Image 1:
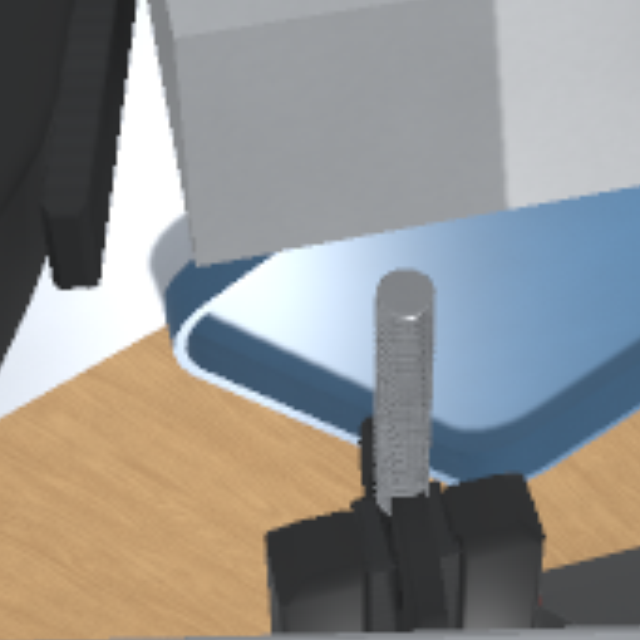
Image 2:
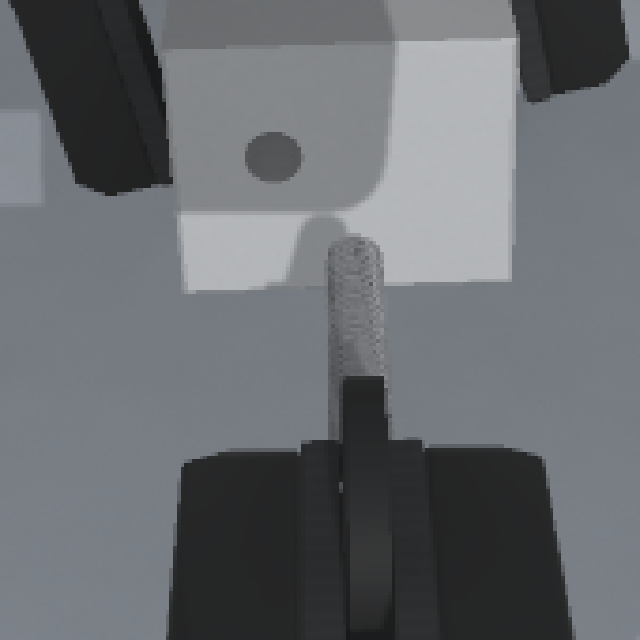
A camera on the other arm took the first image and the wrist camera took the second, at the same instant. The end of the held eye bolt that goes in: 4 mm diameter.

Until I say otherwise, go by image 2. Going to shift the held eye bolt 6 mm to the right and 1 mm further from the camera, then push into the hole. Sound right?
Not yet. That move goes the wrong way. Shift the held eye bolt 6 mm to the left and 1 mm further from the camera. Then slide it straight in.
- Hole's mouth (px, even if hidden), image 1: (308, 124)
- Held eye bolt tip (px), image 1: (405, 291)
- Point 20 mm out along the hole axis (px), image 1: (314, 329)
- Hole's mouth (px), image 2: (273, 157)
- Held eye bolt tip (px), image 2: (354, 258)
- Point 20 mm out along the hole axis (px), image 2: (268, 297)
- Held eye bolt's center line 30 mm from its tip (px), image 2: (364, 538)
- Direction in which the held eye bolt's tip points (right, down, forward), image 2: [-0.02, -0.57, 0.82]
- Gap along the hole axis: 17 mm
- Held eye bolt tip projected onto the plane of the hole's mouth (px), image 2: (350, 145)
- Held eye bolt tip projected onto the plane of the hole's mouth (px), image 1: (408, 117)
